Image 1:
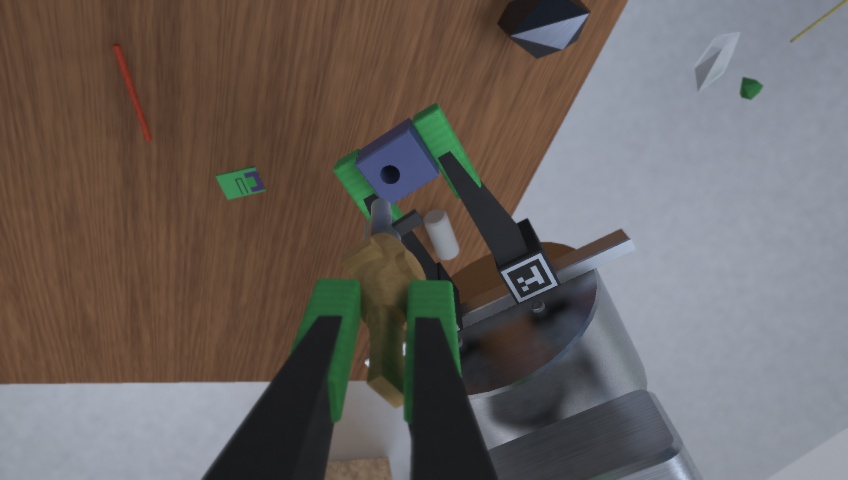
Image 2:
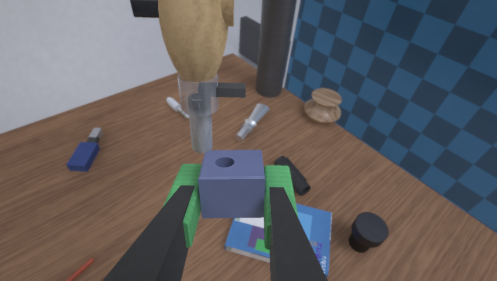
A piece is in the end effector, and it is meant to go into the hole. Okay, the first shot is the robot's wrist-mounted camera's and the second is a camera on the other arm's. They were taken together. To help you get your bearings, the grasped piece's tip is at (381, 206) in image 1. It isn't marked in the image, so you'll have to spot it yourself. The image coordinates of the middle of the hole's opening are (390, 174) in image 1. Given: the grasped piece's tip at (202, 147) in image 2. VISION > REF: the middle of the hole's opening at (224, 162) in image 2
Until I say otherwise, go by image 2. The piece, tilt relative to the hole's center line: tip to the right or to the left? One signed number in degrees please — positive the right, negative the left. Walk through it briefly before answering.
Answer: Tip at (202, 147)
30 mm back along its center line: (196, 46)
If it were straight, that would be at (193, 43)
The difference has a component of 2.6 px to the right
At about 4.1 px/mm, that's 2.6 / 4.1 = 0.6 mm
Its rear end leans asin(0.6 / 30) = 1° that way, so its tip points to the left
So: -1
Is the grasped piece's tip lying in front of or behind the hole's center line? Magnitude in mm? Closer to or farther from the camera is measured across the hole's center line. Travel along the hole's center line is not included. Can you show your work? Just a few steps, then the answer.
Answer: Image 2: tip at (202, 147), hole at (224, 162)
Image 1: tip at (381, 206), hole at (390, 174)
Let g be the gap along the axis, d the offset away from image 2's camera, and s the offset to the right in image 2
s ≈ -6.7 mm
In image 2 it looks 4.8 mm out along the axis: 0.85 g + 0.52 d + 0.02 s = 4.8
In image 1 it looks 10.1 mm out along the axis: 0.35 g - 0.58 d - 0.74 s = 10.1
Solving: g = 8.2 mm, d = -3.9 mm
So: in front, 3.9 mm
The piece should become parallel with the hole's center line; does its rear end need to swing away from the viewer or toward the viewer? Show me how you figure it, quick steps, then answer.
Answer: If it were straight, the piece would be seen about 62° from end-on
It's seen about 55° from end-on
Its rear end leans 62 - 55 = 7° toward the viewer, so its tip points away from the viewer
So: away
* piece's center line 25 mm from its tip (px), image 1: (382, 251)
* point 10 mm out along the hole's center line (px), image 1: (388, 186)
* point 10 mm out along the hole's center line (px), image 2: (223, 135)
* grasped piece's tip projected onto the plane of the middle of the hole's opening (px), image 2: (204, 170)
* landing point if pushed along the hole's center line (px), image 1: (383, 196)
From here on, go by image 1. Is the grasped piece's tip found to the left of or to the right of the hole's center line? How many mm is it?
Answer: left, 0.9 mm
